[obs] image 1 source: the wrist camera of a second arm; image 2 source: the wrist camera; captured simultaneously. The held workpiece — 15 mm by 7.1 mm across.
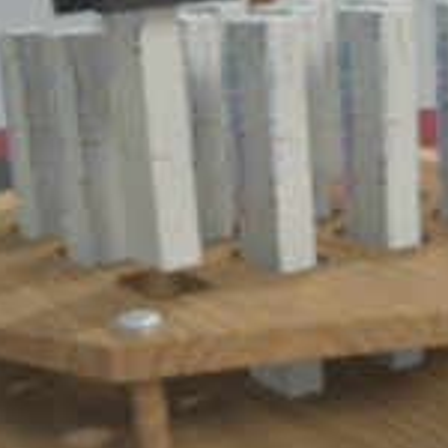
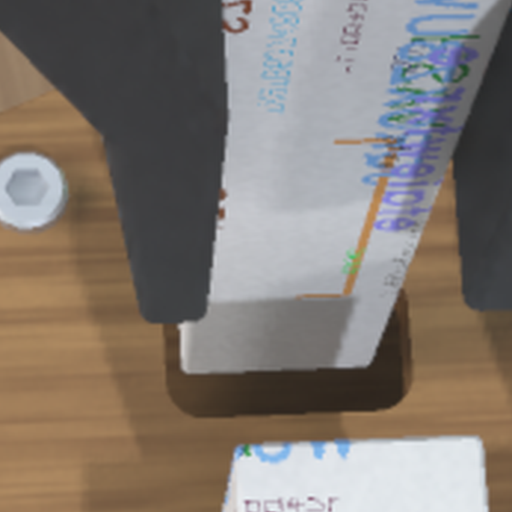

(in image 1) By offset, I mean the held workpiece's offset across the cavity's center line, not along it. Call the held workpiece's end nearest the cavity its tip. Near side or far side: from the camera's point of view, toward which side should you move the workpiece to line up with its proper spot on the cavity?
Far side

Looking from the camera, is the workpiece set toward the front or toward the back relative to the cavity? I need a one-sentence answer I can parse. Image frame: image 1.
It is set toward the front.

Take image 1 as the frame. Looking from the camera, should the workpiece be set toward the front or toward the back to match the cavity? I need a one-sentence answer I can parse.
It should be set toward the back.
